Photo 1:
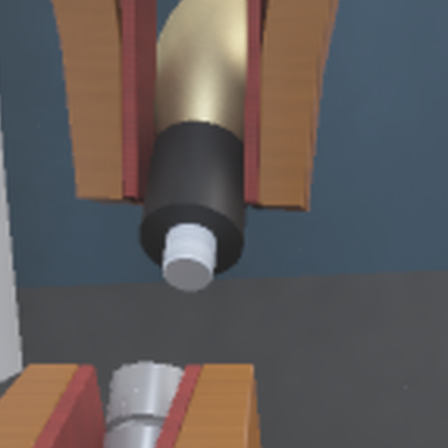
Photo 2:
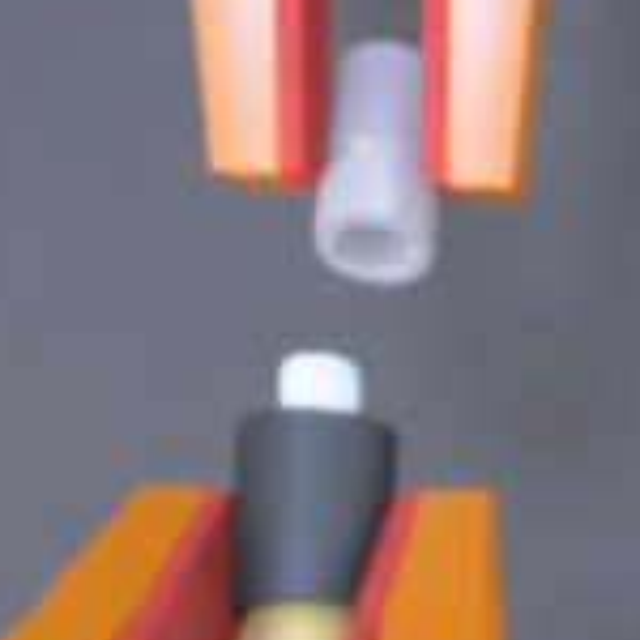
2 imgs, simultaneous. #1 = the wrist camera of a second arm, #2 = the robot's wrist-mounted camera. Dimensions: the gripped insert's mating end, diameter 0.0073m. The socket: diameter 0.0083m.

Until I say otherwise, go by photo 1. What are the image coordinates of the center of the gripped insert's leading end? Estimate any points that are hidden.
(187, 274)

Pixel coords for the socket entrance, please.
(156, 383)

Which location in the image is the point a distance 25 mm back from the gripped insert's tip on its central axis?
(201, 160)

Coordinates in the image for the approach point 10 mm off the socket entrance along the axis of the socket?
(163, 323)

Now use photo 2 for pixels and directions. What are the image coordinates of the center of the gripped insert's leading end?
(321, 369)

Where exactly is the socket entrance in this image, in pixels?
(373, 249)

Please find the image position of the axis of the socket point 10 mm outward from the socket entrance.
(365, 329)

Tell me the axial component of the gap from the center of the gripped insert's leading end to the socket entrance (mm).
16.6

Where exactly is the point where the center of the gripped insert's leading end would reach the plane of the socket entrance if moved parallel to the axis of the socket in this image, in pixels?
(336, 231)

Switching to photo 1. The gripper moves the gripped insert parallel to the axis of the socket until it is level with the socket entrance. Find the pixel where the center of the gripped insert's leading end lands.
(176, 374)

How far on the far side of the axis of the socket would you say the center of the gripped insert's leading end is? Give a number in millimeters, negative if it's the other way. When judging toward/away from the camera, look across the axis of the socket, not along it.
-3.5

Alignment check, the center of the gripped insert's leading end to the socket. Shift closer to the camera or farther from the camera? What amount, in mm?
3.5 mm farther

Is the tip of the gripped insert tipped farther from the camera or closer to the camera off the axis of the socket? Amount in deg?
10° closer

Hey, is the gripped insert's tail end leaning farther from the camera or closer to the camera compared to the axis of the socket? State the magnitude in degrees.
10° farther

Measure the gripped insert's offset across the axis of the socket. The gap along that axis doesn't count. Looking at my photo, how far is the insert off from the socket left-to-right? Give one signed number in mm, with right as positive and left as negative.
+2.6 mm

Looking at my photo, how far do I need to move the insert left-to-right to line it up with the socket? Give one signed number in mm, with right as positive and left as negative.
-2.6 mm
